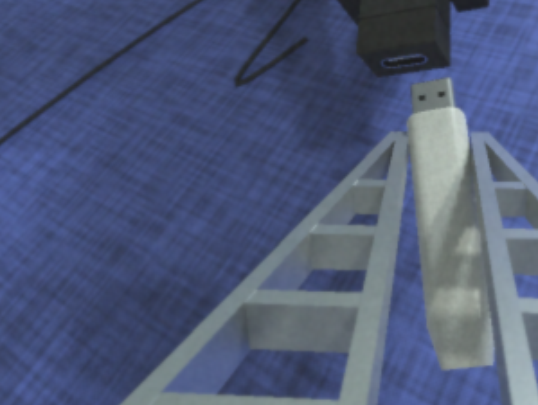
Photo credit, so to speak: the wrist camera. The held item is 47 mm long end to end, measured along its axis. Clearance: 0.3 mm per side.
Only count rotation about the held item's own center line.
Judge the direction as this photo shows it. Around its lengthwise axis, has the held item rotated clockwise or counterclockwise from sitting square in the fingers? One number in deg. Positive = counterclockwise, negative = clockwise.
11
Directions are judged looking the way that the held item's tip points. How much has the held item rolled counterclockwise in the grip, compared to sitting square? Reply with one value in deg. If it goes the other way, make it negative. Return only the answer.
11
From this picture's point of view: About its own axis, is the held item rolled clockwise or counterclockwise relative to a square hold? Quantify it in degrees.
Counterclockwise, 11°
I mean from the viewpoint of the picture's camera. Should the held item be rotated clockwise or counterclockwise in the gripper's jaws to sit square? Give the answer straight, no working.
Clockwise
